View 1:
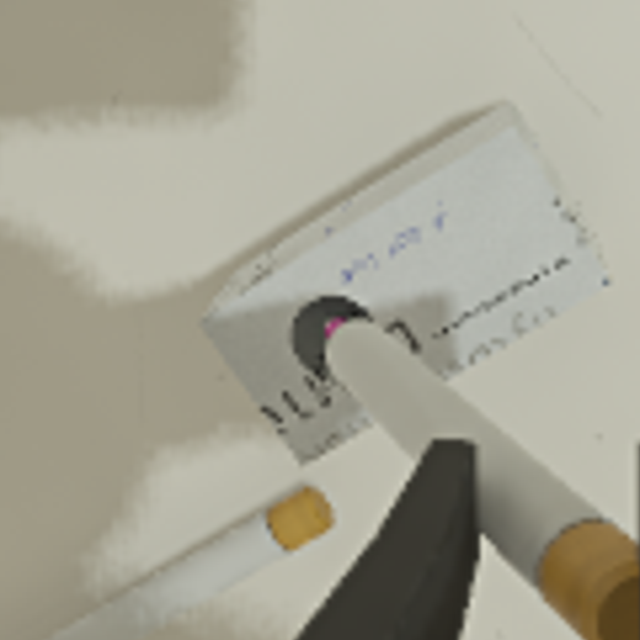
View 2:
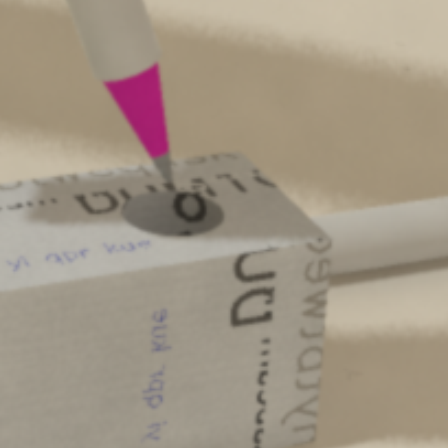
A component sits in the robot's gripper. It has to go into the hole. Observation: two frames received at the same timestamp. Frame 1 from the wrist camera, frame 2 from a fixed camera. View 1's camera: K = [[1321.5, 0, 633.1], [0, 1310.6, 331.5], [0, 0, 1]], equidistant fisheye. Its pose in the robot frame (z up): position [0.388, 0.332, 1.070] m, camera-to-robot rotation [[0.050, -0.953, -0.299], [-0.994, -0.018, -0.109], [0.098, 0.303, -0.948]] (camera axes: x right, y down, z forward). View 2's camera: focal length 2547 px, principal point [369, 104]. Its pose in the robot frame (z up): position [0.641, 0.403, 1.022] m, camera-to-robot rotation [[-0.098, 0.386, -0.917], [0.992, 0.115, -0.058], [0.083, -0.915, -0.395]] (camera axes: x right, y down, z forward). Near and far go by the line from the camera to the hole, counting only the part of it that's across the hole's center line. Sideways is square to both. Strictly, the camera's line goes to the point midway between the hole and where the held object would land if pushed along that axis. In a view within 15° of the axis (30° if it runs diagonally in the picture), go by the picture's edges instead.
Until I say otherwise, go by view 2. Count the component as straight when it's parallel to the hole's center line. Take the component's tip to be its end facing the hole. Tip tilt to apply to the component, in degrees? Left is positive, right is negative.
+21°

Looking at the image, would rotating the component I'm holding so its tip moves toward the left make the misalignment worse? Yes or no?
No

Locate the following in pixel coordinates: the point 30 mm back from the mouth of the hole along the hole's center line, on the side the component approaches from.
[184, 13]

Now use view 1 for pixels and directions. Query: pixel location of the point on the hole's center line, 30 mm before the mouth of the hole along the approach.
[309, 402]

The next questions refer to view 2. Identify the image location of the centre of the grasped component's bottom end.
[169, 181]

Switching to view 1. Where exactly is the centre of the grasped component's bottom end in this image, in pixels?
[328, 322]

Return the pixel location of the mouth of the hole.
[334, 337]

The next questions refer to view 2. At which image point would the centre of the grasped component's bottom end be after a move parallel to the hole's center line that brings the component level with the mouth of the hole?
[166, 228]

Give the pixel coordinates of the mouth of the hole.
[173, 213]

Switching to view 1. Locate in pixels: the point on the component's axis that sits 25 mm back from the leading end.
[371, 364]

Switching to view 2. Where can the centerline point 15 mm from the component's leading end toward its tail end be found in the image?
[135, 84]

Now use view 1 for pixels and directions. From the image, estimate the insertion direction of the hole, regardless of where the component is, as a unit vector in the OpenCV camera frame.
[-0.10, -0.30, 0.95]

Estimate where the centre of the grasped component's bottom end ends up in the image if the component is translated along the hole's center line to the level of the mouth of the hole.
[333, 309]

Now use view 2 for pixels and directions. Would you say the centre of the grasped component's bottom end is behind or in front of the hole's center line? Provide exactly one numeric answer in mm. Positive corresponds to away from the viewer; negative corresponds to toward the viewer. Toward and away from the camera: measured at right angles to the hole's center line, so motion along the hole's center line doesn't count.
-5

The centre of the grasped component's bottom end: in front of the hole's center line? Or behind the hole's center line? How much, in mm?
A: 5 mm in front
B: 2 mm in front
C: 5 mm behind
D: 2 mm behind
A

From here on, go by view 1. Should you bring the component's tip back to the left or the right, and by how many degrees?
The right, 18°
